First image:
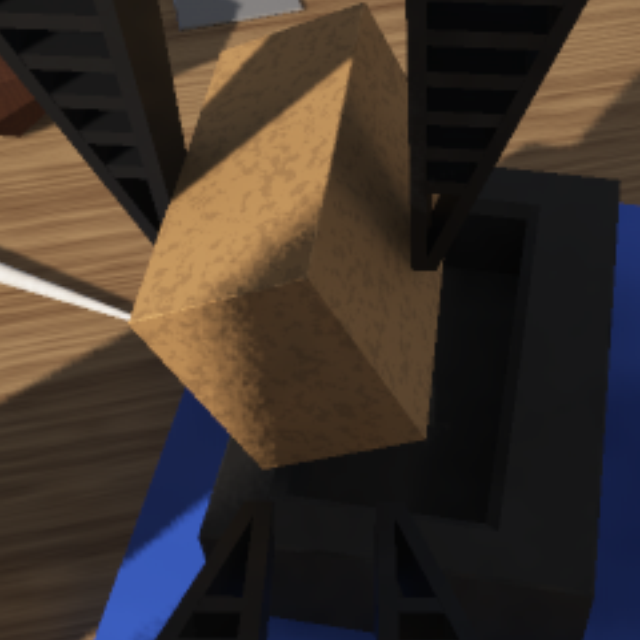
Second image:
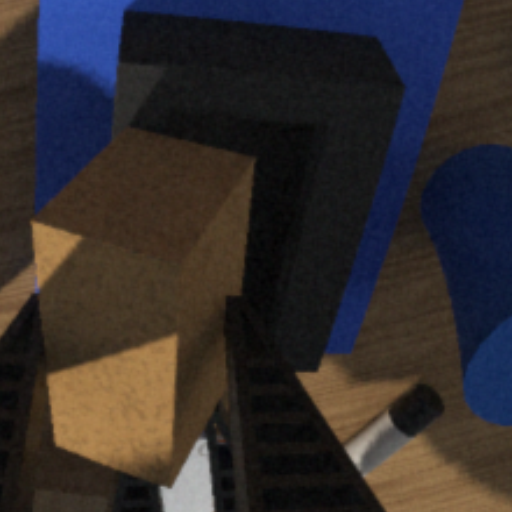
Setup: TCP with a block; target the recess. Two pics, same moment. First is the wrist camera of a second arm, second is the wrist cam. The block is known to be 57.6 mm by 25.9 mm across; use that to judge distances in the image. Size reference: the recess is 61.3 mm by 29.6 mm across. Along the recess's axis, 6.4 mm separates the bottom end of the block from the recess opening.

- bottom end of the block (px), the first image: (366, 303)
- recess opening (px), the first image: (417, 336)
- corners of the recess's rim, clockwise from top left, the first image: (363, 193), (527, 211), (486, 517), (283, 487)
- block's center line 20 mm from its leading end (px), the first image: (306, 218)
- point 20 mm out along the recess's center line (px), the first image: (417, 253)
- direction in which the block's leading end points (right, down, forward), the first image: [0.42, 0.65, 0.64]
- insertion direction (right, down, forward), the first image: [0.02, 0.66, 0.76]
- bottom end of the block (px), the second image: (183, 261)
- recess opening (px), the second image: (221, 246)
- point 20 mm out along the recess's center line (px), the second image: (227, 311)
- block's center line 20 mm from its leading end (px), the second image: (142, 321)
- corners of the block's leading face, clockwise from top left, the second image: (127, 126), (255, 157), (232, 375), (128, 341)
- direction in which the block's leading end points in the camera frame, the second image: [0.39, -0.44, 0.81]
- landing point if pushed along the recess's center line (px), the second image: (183, 242)
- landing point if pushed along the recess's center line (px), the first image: (367, 328)

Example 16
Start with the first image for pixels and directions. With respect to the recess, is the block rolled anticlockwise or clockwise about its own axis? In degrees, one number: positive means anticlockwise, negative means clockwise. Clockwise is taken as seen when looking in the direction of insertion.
5

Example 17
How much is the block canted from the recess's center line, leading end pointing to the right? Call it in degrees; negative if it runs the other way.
24

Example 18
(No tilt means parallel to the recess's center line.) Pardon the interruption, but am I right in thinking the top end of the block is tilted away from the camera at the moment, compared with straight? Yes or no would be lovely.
Yes

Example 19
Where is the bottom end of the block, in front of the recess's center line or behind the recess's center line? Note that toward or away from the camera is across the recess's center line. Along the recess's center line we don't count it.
behind

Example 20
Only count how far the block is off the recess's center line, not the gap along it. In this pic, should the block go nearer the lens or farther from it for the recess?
Nearer

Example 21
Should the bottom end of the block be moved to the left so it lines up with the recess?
no

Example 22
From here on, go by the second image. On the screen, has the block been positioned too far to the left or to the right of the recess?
It has been positioned too far to the left.

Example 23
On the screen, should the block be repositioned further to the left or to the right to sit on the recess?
It should be repositioned further to the right.
